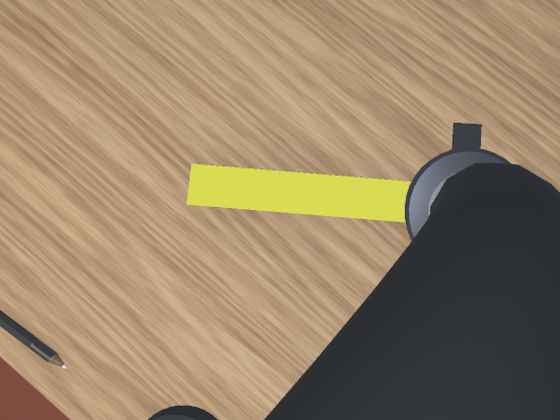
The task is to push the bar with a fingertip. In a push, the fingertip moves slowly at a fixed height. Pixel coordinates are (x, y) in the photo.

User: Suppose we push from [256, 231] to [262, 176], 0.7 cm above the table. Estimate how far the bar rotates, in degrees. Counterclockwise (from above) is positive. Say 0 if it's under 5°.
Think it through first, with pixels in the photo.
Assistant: In the photo, it goes mostly up.
The center of mass is at [311, 193].
The push's line passes left of the center of mass.
Pushing up, left of the center of mass, turns it clockwise.
Answer: -19
